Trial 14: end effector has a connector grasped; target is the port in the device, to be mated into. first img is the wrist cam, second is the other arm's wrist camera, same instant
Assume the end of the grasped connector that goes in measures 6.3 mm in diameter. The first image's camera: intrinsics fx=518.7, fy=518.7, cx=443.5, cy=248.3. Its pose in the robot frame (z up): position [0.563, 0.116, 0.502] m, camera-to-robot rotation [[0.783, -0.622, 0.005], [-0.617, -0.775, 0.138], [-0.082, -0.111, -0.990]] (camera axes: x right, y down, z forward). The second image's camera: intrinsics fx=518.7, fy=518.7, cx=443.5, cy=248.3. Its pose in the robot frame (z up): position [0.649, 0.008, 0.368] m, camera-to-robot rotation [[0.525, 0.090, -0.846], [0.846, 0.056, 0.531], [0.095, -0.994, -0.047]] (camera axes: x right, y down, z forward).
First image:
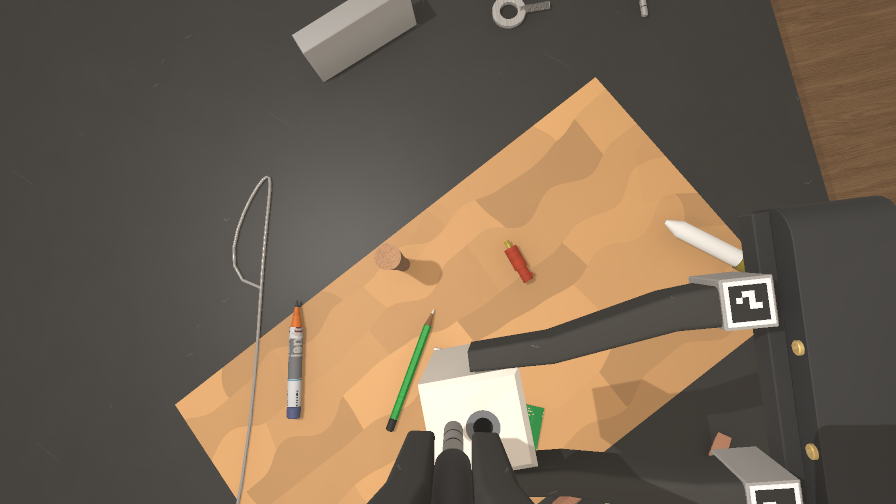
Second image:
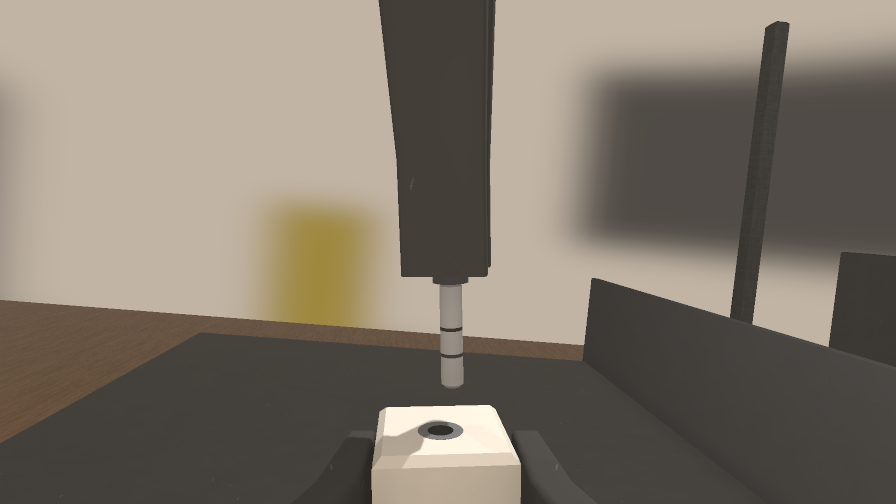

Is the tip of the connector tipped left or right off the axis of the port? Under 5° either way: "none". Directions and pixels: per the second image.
none

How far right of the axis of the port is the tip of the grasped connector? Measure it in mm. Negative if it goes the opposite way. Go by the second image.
3

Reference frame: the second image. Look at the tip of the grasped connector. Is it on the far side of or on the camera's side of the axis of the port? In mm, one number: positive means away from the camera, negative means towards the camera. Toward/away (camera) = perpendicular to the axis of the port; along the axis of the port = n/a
10

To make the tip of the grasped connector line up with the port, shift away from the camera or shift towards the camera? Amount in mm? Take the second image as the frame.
Towards, 10 mm

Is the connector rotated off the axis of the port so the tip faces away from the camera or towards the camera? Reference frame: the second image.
Away

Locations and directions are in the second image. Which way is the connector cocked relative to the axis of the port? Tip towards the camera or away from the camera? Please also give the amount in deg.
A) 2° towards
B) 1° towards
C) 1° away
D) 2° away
D
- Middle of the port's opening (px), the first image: [483, 427]
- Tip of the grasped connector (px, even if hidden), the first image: [453, 429]
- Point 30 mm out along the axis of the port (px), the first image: [484, 460]
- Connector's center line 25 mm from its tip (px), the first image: [452, 459]
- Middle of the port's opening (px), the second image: [440, 430]
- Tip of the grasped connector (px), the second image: [452, 385]
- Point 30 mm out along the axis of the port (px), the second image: [440, 319]
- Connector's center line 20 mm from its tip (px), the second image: [451, 317]
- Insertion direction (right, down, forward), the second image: [0.00, 1.00, 0.05]
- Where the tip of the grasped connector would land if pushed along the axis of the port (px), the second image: [452, 416]
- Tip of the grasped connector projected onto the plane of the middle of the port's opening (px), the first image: [454, 420]
